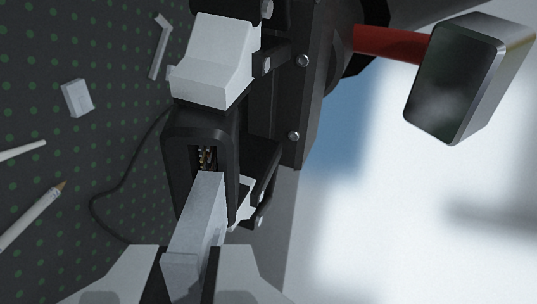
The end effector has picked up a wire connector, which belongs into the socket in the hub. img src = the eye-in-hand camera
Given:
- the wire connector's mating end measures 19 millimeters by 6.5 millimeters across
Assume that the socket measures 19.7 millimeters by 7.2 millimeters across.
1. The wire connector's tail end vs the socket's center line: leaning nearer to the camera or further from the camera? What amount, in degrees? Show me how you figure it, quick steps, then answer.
If it were straight, the wire connector would be seen about 49° from end-on
It's seen about 45° from end-on
Its tail end leans 49 - 45 = 4° nearer to the camera, so its tip points further from the camera
Answer: nearer, 4°
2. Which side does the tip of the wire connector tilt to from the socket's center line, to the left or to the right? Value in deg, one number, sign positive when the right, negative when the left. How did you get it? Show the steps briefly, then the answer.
Tip at (214, 197)
20 mm back along its center line: (195, 258)
If it were straight, that would be at (202, 263)
The difference has a component of 7.2 px to the left
At about 4.46 px/mm, that's 7.2 / 4.46 = 1.6 mm
Its tail end leans asin(1.6 / 20) = 5° that way, so its tip points to the right
Answer: 5
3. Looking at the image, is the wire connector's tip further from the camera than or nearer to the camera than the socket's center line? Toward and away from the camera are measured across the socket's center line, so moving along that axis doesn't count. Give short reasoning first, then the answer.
Tip at (214, 197), socket at (205, 174)
Gap along the axis ≈ 2.4 mm
Pushed straight in, it lands at (215, 191)
Its miss has a component of 15.1 px further from the camera
Scale that way ≈ 2.54 px/mm
Offset = 15.1 / 2.54 = 5.9 mm
Answer: further
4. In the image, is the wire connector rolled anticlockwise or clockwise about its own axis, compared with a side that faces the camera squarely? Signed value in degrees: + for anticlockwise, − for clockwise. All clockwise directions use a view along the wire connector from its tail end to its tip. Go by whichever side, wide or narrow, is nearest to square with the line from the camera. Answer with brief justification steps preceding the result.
Across its tip, its midline runs from (202, 197) to (226, 198)
Square to the camera, that would run from (202, 194) to (225, 200)
So it's rolled about 17° anticlockwise
Answer: 17
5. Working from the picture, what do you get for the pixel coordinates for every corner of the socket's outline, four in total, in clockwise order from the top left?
(187, 144), (216, 146), (220, 199), (195, 198)
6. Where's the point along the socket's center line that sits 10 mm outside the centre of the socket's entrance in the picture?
(198, 202)
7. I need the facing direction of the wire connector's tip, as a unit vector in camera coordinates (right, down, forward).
[0.08, -0.58, 0.81]
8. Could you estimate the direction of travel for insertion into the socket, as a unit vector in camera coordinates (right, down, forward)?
[0.01, -0.65, 0.76]
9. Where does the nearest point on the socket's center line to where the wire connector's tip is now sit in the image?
(203, 180)
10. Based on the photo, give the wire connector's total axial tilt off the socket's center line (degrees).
6°
